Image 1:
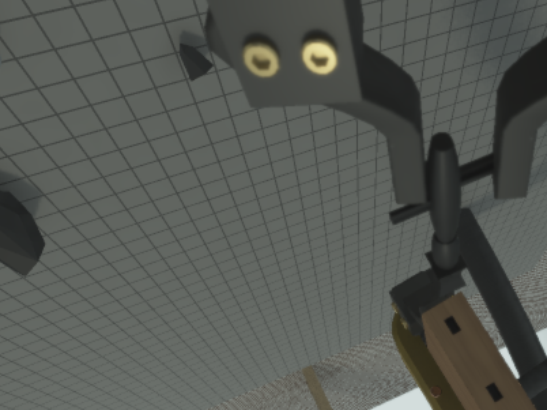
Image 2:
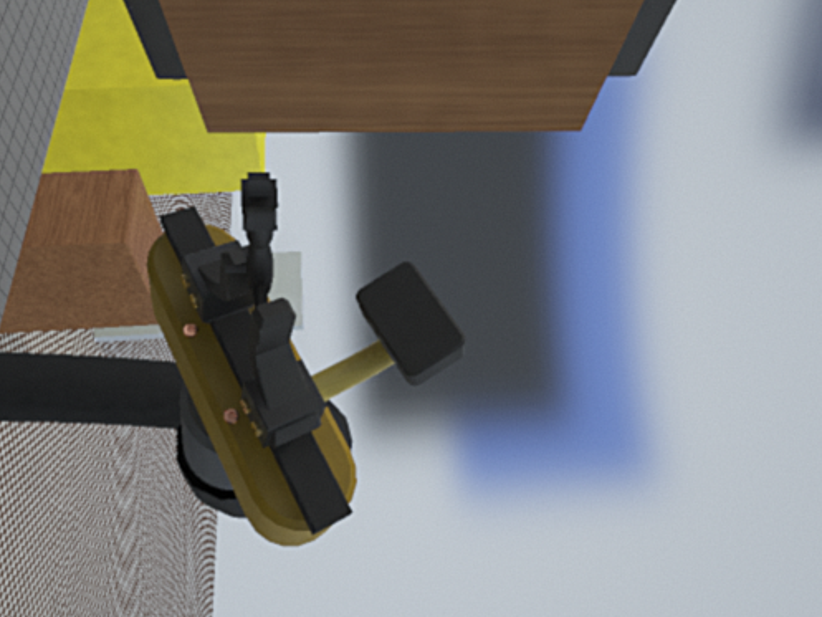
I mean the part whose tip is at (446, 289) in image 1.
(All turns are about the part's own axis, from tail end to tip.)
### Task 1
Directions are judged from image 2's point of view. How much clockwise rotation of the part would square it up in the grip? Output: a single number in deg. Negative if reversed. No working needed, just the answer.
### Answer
-23

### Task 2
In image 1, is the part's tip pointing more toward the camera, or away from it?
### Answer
Away

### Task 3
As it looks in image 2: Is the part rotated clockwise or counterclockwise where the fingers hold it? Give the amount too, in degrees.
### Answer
23 deg clockwise
